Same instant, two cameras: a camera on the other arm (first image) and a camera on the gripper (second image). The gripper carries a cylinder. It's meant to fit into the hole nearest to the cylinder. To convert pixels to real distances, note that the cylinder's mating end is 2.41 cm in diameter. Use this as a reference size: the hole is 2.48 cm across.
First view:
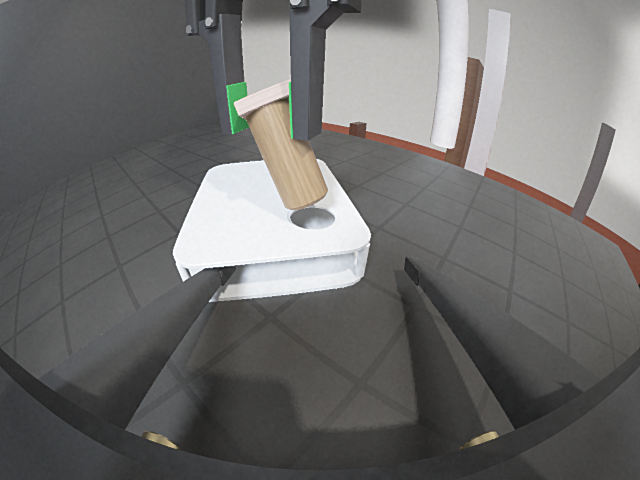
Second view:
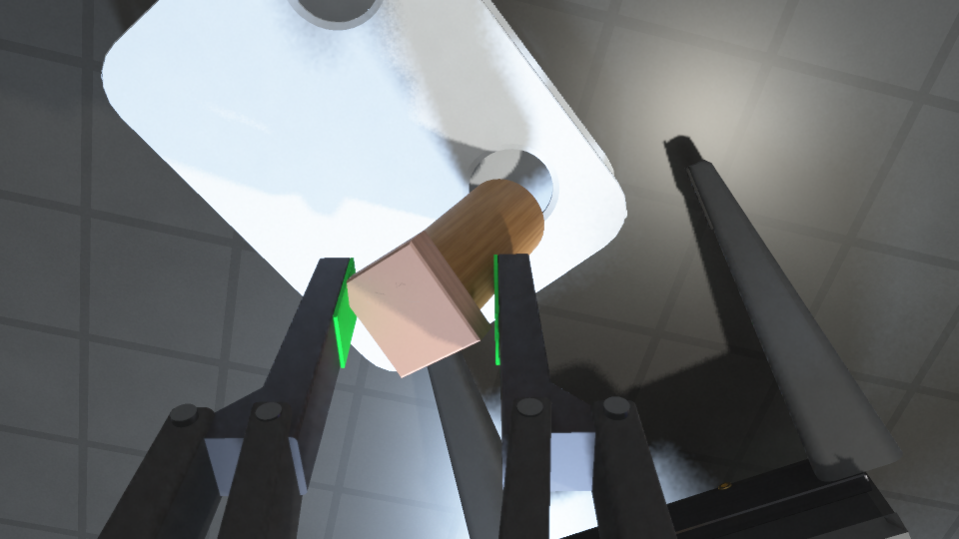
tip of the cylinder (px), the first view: [307, 201]
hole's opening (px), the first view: [312, 215]
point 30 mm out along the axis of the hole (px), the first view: [314, 162]
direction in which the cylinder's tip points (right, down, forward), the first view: [0.35, 0.84, 0.41]
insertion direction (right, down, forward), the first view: [-0.03, 0.81, 0.59]
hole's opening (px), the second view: [510, 190]
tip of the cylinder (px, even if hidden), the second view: [507, 216]
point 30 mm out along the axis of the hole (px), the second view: [514, 233]
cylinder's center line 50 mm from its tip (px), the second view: [422, 297]
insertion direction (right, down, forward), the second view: [0.00, -0.46, 0.89]
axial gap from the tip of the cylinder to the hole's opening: 10.0 mm
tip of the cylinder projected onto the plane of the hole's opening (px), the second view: [506, 203]
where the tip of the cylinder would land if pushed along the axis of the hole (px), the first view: [307, 217]

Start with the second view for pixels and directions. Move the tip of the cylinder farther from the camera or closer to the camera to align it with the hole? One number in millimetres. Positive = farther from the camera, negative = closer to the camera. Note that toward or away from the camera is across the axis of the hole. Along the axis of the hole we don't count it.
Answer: -3.8

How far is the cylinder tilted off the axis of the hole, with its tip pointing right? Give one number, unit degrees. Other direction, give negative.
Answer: 25

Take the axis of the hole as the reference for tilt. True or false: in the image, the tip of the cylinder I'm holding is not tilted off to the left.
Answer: True

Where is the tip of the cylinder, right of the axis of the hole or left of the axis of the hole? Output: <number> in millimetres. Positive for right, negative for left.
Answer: -1.6

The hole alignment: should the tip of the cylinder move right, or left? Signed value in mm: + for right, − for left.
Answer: 1.6
